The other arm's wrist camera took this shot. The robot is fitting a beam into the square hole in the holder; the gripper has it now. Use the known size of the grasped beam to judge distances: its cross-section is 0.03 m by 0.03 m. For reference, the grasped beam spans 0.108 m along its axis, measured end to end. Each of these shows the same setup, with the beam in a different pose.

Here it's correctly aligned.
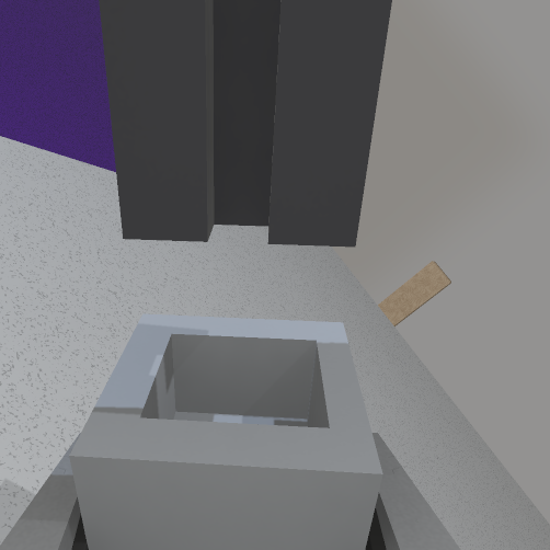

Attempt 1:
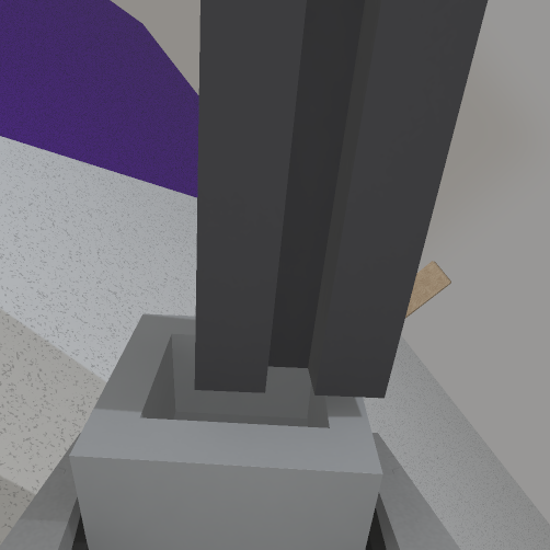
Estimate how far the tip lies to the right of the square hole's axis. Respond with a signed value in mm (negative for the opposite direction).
7.6

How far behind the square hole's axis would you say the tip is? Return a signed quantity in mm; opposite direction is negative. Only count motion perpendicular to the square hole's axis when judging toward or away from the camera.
2.2

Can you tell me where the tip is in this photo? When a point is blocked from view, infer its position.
[281, 349]

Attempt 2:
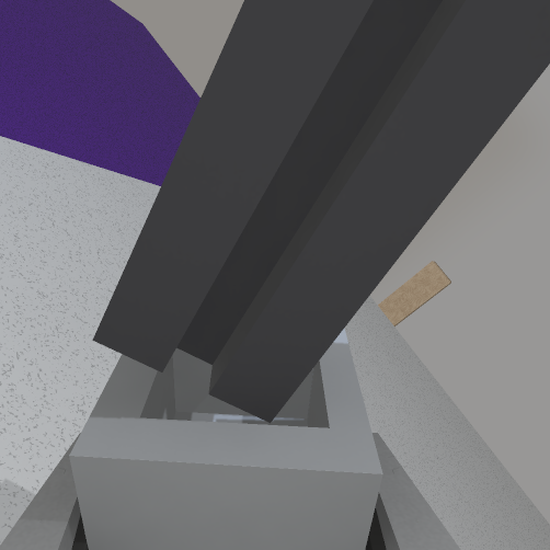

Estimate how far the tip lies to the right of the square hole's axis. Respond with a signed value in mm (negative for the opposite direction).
-7.9

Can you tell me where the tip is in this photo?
[195, 335]

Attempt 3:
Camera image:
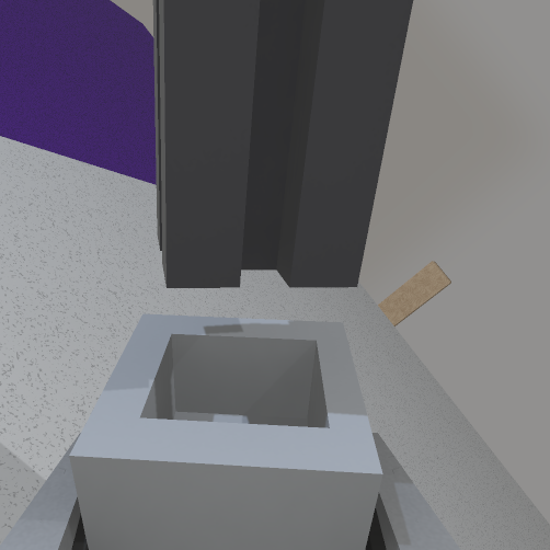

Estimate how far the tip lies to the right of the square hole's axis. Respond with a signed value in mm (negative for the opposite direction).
0.6

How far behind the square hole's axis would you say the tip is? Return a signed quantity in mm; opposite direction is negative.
8.6

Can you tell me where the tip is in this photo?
[246, 257]

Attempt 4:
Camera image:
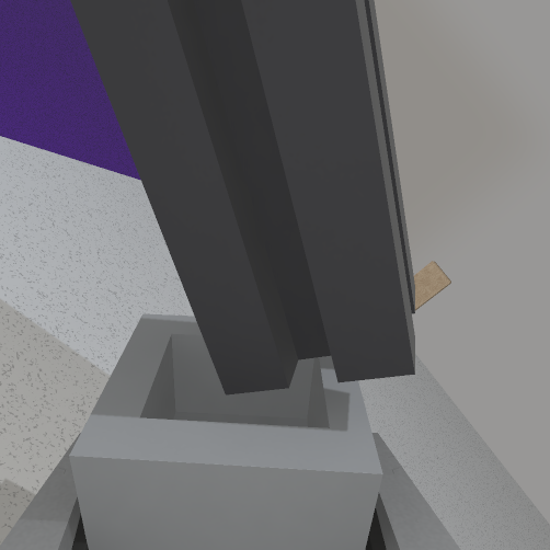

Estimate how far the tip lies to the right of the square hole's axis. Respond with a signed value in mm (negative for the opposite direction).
15.1

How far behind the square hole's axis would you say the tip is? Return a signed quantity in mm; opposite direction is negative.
2.7

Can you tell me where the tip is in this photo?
[325, 337]

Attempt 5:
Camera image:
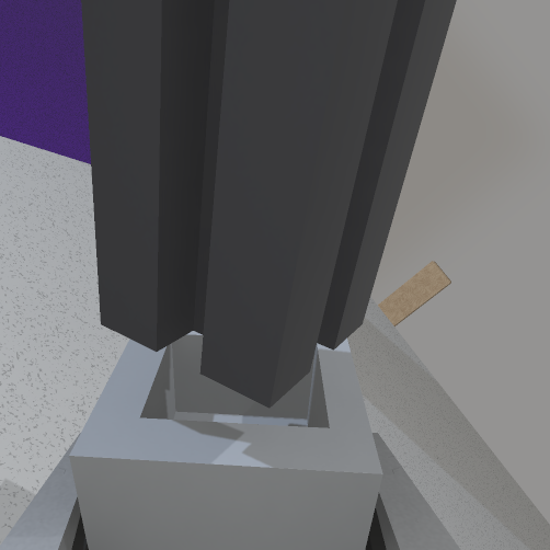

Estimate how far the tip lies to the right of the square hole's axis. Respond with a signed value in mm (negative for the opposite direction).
-0.4

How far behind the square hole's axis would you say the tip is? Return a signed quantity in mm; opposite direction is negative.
-6.8

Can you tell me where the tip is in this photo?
[238, 324]

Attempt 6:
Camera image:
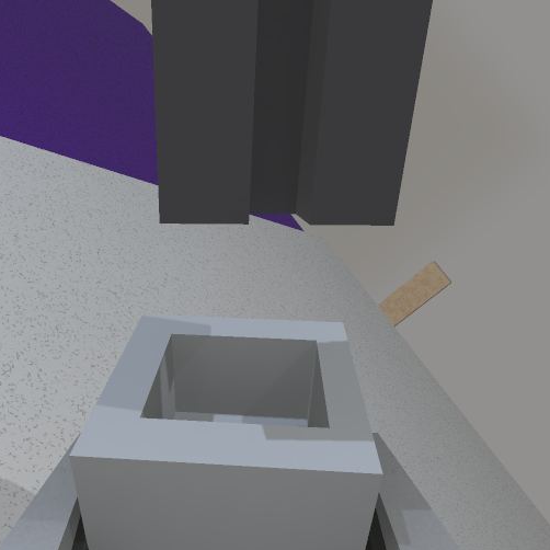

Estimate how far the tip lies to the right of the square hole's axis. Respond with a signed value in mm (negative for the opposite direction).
2.6

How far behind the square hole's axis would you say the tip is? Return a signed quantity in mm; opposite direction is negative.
-0.1

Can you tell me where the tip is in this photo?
[261, 206]

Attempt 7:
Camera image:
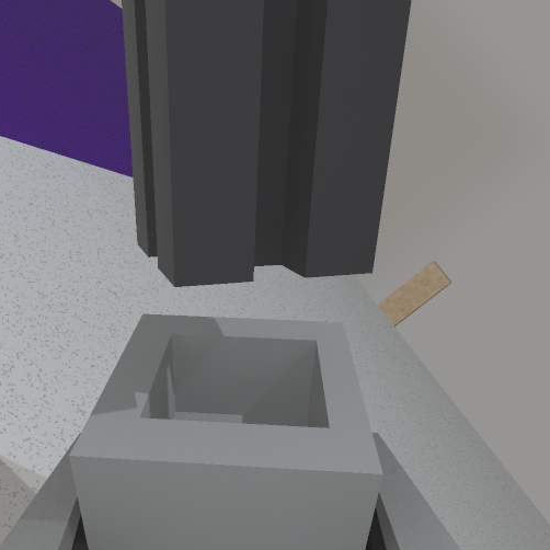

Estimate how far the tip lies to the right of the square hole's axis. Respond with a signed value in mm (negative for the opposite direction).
0.1

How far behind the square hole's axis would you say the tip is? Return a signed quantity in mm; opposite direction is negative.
2.2

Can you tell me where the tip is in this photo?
[243, 257]
